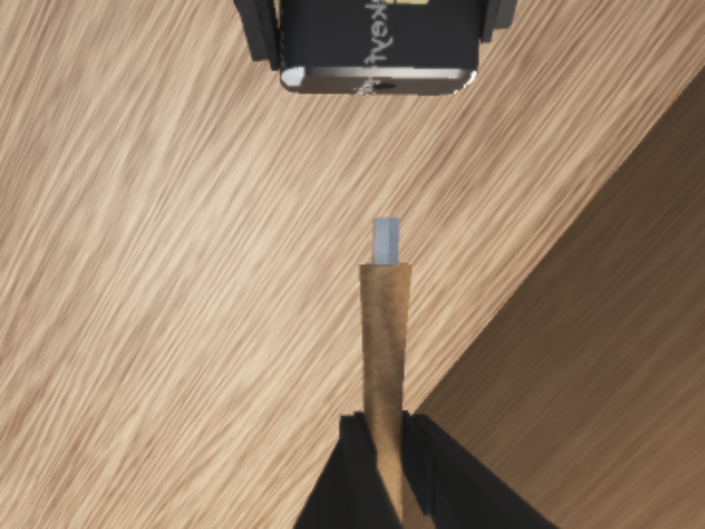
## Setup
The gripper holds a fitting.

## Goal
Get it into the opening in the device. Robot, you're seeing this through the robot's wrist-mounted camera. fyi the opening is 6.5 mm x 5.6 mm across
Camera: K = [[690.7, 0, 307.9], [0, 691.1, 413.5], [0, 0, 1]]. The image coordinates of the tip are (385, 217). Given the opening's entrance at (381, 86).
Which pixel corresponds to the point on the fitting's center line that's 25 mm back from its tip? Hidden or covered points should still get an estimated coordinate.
(383, 334)
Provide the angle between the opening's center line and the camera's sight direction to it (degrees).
78
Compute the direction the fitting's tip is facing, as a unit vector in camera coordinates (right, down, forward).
[-0.01, -0.97, -0.24]
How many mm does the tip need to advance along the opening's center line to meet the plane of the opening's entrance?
26 mm
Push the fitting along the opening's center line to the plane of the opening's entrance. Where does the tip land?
(388, 84)
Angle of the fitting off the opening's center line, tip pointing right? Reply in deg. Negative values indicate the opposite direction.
0
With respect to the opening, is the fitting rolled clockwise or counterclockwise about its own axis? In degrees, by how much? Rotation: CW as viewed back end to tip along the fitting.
Unclear from this view: somewhere between 20° clockwise and 12° counterclockwise. A closer look or another angle would help.
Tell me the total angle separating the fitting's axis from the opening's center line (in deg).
0
